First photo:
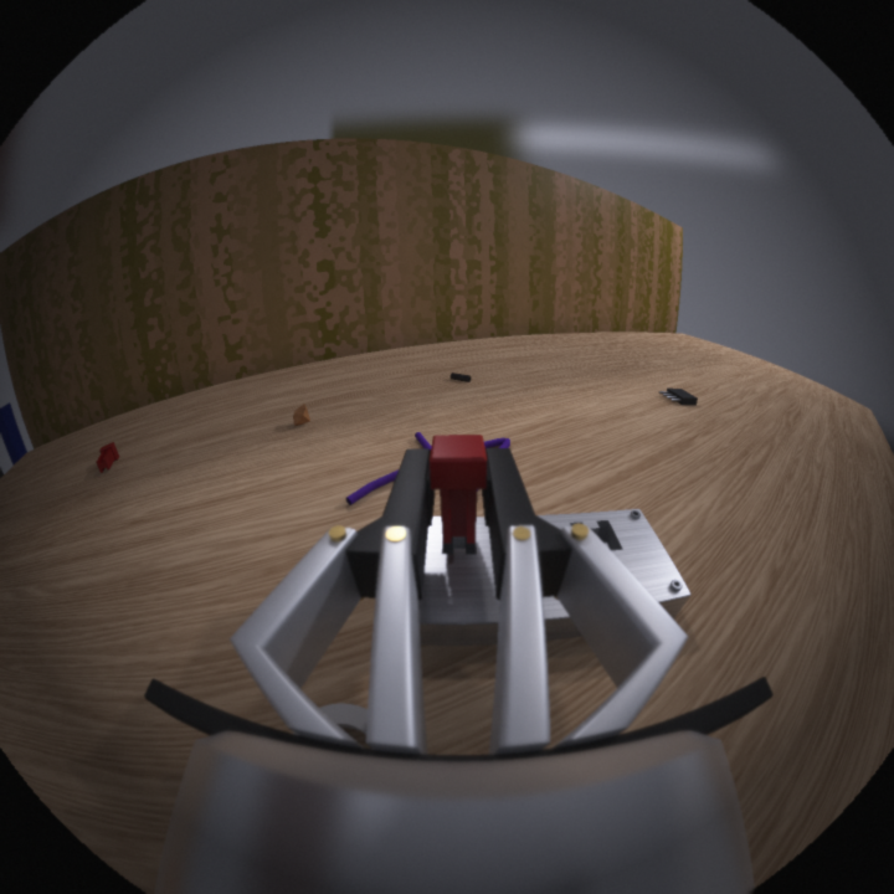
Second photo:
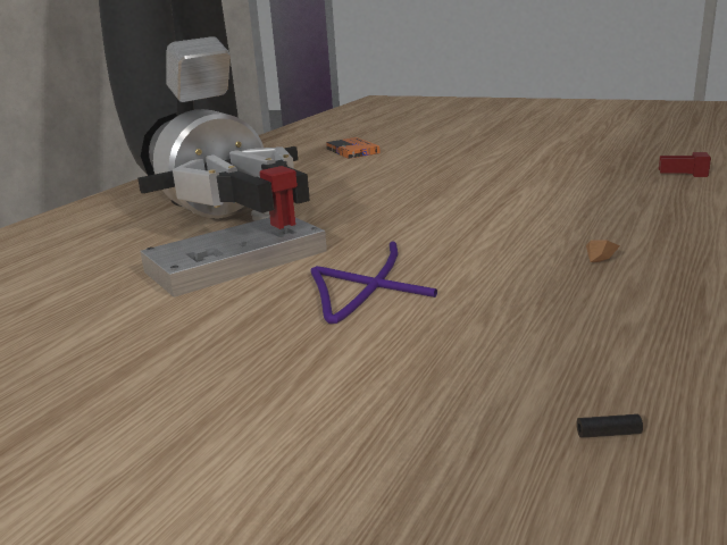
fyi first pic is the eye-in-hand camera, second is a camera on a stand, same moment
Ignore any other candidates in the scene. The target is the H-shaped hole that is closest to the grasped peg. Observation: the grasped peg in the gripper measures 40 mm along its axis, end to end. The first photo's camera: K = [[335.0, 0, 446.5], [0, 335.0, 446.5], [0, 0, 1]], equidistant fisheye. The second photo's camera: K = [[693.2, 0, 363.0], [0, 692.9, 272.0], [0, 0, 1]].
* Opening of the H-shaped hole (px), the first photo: (459, 542)
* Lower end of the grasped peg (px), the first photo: (458, 532)
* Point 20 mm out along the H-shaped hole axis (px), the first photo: (458, 504)
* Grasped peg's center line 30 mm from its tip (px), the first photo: (458, 469)
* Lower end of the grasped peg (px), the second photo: (283, 225)
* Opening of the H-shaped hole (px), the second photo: (283, 232)
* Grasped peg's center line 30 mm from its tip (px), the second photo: (278, 183)
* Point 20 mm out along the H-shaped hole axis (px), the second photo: (280, 205)
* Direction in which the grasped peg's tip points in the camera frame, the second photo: [0.06, 0.92, 0.39]
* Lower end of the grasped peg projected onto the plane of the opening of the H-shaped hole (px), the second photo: (284, 232)
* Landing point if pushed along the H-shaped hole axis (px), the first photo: (458, 542)

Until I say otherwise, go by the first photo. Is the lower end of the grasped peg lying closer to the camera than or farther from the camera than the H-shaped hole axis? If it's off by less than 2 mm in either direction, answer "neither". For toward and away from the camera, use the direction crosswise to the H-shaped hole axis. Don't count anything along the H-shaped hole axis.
neither

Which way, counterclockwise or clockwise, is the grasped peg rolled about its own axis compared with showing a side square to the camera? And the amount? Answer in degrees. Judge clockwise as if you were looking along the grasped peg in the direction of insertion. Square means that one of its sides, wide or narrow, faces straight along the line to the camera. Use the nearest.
0 degrees
